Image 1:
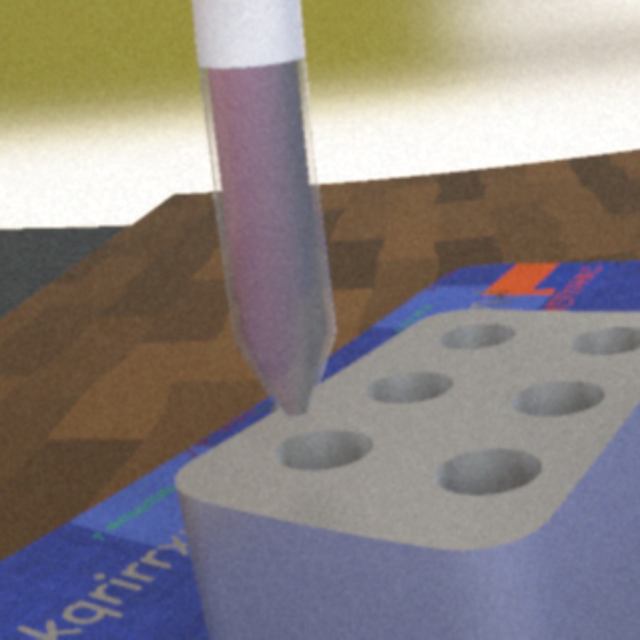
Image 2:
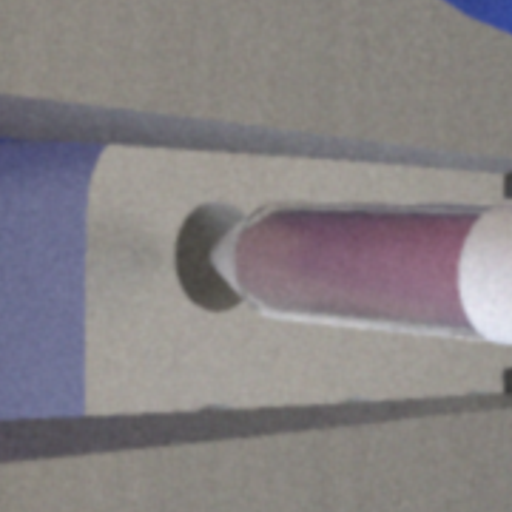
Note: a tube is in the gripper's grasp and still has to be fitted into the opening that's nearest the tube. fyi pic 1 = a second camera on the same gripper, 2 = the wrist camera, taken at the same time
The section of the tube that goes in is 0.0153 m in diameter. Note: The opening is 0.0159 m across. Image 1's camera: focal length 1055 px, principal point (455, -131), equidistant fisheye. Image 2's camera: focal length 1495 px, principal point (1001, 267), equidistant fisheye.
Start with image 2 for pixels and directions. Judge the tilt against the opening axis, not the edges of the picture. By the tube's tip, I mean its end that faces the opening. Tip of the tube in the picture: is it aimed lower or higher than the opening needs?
higher
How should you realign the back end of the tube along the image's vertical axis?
Tilt it up
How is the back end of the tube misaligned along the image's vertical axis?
Tilted down
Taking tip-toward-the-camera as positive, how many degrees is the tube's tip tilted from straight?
-3 degrees
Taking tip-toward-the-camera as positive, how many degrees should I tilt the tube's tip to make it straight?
3 degrees
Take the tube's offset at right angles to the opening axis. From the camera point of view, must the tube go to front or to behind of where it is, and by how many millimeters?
To behind, 6 mm
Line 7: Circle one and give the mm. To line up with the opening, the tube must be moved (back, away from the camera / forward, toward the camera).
Back, away from the camera, 6 mm
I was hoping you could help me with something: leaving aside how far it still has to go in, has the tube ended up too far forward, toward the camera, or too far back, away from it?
forward
